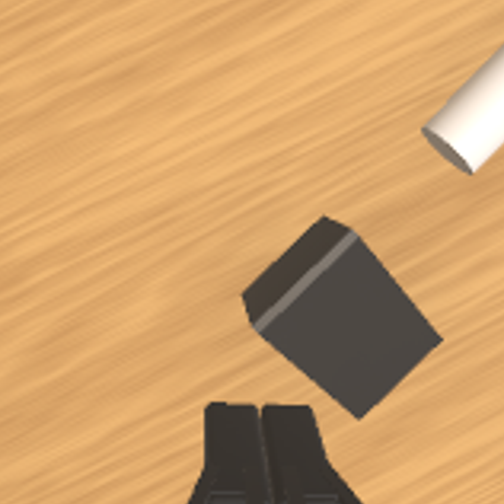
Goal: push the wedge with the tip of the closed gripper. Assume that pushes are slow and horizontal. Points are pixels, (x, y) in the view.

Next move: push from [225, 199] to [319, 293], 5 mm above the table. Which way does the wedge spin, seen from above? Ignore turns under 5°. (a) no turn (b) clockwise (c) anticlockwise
a
